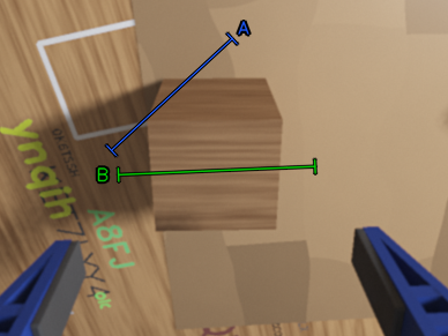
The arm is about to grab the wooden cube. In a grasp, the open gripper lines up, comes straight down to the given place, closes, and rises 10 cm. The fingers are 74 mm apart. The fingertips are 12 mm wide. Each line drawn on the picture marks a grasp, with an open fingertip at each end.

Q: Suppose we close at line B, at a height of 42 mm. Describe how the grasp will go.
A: It's held firmly, and lifts cleanly.
